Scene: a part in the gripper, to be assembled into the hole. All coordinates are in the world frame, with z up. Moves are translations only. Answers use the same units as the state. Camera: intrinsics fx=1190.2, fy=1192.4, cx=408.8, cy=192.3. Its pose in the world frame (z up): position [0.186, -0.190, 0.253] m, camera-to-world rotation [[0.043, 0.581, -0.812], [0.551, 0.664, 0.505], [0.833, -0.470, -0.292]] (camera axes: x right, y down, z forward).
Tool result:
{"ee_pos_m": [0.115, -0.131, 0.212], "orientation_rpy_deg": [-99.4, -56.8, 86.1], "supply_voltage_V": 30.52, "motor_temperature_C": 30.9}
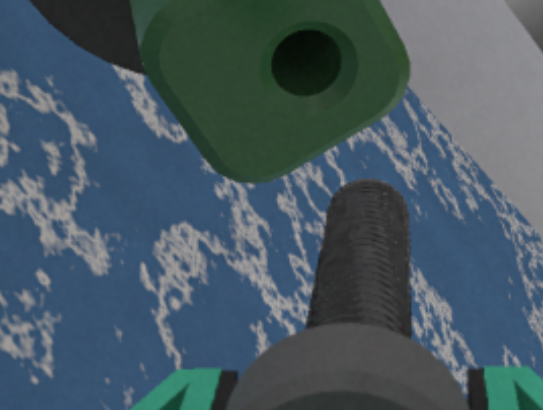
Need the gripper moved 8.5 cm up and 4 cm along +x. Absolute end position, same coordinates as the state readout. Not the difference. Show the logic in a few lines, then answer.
Now at [0.115, -0.131, 0.212]
Move by [0.040, 0.000, 0.085]
x: 0.115 + 0.040 = 0.155
y: -0.131 + 0.000 = -0.131
z: 0.212 + 0.085 = 0.297
=> [0.155, -0.131, 0.297]
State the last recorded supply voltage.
30.52 V
